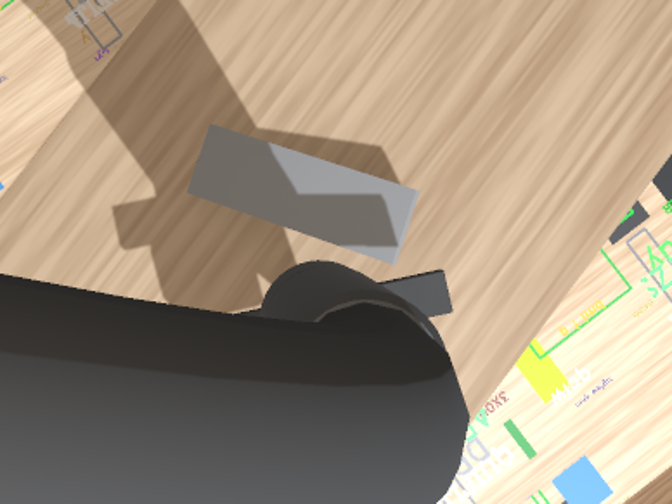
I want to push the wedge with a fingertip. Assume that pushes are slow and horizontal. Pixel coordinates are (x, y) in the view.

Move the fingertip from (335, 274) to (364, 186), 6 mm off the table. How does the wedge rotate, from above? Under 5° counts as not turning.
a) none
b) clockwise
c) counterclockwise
c

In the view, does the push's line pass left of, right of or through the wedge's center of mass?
Right of it

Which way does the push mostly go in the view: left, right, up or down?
up
